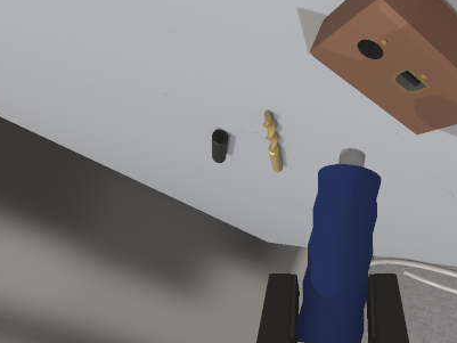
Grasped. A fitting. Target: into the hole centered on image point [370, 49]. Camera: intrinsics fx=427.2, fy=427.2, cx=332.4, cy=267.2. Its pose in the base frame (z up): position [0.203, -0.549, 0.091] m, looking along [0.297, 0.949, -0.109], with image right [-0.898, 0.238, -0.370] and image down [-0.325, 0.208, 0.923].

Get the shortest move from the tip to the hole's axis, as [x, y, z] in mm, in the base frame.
[2.8, -11.6, 0.0]
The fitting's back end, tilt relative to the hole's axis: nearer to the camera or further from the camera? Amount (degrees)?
Nearer, 4.9°
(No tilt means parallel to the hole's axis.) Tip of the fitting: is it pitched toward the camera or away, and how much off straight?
Away, 4.9°
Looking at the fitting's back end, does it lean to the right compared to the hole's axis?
Yes
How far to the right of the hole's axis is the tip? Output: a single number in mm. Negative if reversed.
7.0
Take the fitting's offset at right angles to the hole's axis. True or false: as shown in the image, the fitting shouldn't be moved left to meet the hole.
False
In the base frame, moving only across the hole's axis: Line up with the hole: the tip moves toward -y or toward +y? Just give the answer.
-y
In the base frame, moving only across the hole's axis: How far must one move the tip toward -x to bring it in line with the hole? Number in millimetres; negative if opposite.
-2.8
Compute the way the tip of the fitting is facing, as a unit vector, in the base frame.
[0.25, -0.01, -0.97]
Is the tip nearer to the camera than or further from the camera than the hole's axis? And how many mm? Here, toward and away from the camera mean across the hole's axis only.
Further, 9.6 mm
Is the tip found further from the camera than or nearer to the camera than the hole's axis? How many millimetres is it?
Further, 9.6 mm
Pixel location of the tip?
(352, 153)
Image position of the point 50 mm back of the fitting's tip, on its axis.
(332, 314)
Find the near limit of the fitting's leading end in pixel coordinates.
(354, 148)
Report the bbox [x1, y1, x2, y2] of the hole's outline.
[357, 39, 383, 59]
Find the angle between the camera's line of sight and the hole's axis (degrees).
57.0°
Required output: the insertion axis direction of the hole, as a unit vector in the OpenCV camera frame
[0.37, -0.92, 0.11]
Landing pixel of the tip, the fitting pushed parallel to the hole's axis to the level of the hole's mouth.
(384, 76)
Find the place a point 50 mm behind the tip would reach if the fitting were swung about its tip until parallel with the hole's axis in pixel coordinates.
(291, 303)
